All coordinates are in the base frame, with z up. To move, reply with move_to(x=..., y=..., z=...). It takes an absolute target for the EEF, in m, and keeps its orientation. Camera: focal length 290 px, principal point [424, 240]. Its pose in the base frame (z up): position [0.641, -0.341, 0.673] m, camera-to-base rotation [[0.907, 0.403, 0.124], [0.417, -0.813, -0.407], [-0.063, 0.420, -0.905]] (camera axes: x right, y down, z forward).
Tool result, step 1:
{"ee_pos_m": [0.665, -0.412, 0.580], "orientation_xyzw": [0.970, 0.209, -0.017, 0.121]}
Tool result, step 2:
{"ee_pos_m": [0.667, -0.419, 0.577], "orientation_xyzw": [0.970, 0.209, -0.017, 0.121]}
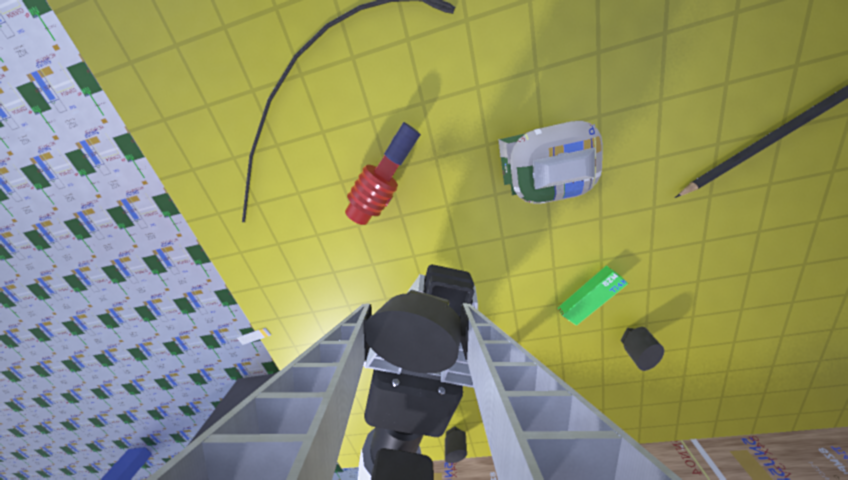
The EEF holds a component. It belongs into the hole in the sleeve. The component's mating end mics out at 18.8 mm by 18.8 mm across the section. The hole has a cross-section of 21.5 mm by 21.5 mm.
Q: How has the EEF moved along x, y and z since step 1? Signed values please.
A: [0.002, -0.007, -0.003]

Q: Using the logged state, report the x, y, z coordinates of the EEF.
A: [0.667, -0.419, 0.577]

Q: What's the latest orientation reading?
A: [0.970, 0.209, -0.017, 0.121]

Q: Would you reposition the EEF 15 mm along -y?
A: move_to(x=0.667, y=-0.434, z=0.577)
